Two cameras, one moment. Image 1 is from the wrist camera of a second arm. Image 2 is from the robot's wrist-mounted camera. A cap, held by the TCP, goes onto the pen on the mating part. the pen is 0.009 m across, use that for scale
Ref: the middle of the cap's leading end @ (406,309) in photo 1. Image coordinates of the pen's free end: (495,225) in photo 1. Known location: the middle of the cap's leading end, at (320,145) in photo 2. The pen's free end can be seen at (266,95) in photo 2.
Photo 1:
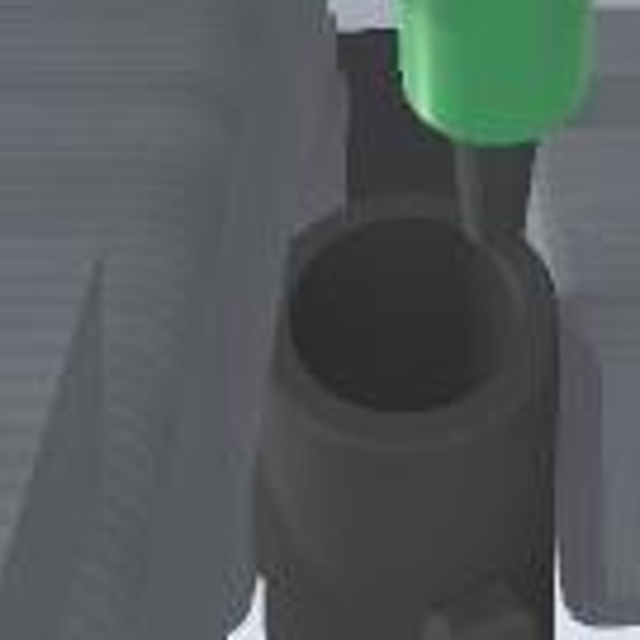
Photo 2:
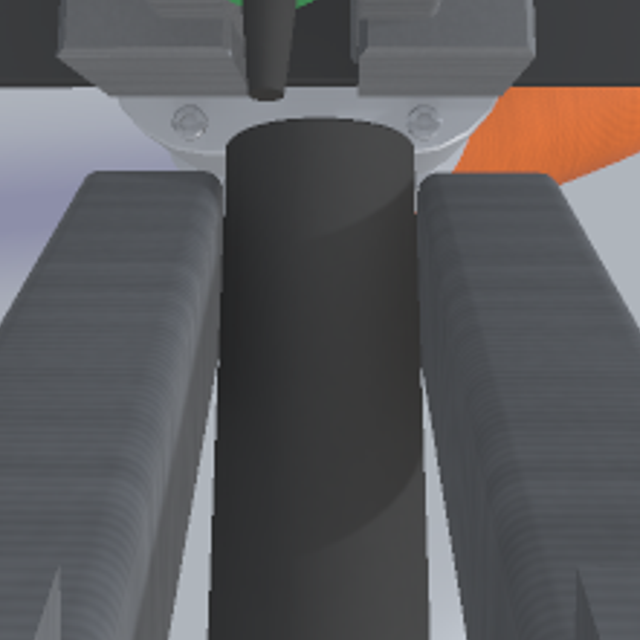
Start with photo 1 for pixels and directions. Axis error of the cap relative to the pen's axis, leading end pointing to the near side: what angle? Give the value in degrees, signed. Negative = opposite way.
-2
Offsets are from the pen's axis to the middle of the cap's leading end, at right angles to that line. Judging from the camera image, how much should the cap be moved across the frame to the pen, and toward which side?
4.1 mm toward the right
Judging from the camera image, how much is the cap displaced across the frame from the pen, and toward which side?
4.1 mm toward the left
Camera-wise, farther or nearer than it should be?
Nearer
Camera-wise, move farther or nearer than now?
Farther
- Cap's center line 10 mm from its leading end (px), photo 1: (408,476)
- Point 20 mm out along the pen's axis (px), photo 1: (495,535)
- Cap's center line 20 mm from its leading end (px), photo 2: (319,439)
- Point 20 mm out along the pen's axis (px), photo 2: (257,379)
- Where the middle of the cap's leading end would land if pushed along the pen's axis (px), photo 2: (320,102)
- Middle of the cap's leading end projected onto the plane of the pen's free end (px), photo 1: (404,253)
